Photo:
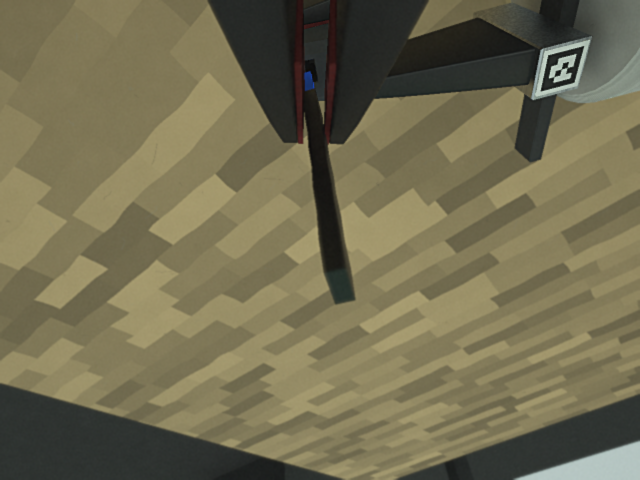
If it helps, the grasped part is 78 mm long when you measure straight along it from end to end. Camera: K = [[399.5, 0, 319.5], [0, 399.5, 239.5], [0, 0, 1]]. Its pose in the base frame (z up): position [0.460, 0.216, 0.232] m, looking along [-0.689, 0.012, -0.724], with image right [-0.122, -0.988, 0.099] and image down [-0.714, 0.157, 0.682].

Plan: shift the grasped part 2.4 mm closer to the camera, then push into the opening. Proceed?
No. Swing the grasped part's tail end 5° left, pivoting on its leading end. Turn it 4° clockwise, as seen from its tail end. Then make that move, and slide it straight in.

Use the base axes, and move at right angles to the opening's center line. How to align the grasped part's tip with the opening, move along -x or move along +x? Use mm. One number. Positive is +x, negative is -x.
2.3

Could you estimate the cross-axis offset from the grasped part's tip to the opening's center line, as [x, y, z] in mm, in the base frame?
[2.3, -0.8, 0.1]

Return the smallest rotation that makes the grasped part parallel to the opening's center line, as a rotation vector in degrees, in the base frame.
[-5, -1, 0]

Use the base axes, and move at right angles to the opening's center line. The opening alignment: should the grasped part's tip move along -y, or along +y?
-y

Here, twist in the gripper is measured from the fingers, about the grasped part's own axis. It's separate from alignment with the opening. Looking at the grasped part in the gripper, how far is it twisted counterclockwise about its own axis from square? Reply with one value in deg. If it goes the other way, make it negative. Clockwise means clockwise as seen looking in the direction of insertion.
16

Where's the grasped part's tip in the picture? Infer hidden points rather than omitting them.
x=309, y=81

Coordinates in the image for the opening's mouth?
x=310, y=71

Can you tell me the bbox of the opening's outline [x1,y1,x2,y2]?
[303, 59, 317, 83]

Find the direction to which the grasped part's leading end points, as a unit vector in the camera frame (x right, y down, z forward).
[-0.08, -0.68, 0.73]

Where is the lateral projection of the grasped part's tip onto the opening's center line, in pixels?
x=310, y=73

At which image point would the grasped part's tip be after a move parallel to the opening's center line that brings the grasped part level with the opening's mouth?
x=309, y=79
